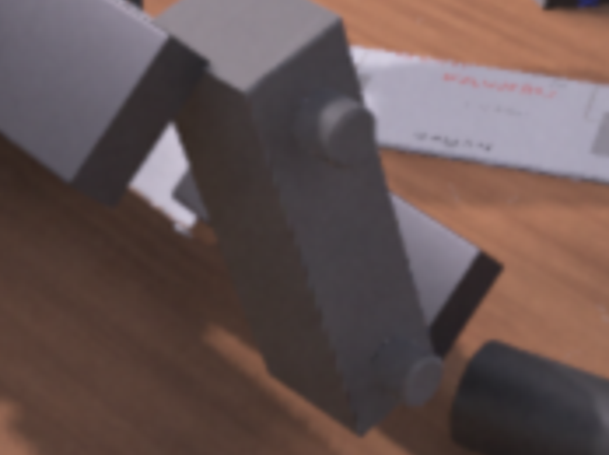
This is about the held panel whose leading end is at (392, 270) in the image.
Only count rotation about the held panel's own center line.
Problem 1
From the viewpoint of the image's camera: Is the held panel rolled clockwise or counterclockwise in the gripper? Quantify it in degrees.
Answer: Clockwise, 28 degrees

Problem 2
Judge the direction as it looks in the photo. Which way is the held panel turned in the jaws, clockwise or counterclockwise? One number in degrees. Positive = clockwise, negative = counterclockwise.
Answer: 28

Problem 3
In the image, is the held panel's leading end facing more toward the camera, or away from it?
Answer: Toward

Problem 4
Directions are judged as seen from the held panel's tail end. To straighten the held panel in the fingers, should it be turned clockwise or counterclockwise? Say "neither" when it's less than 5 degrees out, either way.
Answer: Clockwise
